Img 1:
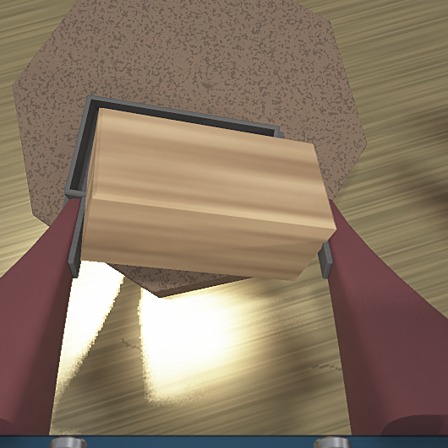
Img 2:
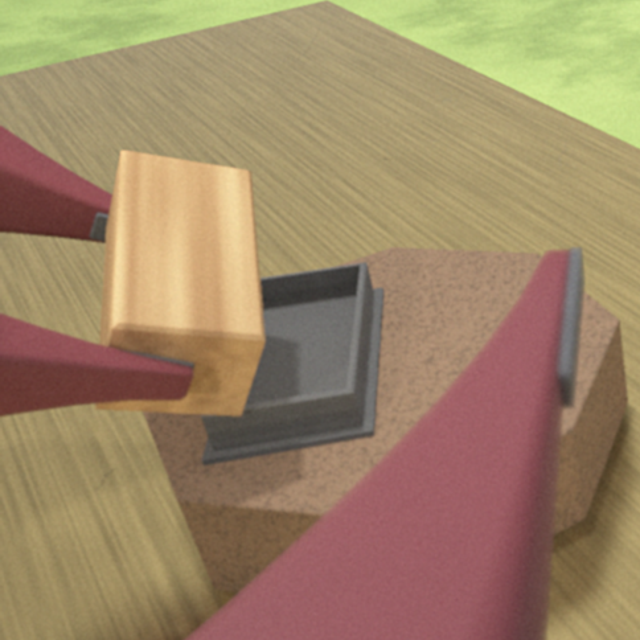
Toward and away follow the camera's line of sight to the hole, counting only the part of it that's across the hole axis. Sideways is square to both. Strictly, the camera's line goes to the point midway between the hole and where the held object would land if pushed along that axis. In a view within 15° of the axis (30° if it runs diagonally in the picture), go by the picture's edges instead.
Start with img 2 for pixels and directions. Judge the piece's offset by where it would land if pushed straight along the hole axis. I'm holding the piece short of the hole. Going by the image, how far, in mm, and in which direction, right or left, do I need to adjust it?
21.3 mm, right
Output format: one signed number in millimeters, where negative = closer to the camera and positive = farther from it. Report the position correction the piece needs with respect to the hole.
2.0
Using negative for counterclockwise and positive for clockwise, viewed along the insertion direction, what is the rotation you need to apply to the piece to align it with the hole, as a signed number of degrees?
+10°
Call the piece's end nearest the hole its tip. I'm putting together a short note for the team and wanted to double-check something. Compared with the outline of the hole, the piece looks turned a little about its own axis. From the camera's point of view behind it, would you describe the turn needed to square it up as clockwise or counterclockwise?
Clockwise
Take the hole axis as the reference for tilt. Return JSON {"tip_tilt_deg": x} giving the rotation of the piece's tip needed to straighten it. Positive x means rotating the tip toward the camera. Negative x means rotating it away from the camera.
{"tip_tilt_deg": 20}
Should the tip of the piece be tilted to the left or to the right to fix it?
The tip should be tilted to the right.
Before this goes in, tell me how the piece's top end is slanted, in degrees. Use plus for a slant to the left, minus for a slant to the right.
-23°
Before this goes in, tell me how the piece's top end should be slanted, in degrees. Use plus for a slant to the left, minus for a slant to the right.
+23°
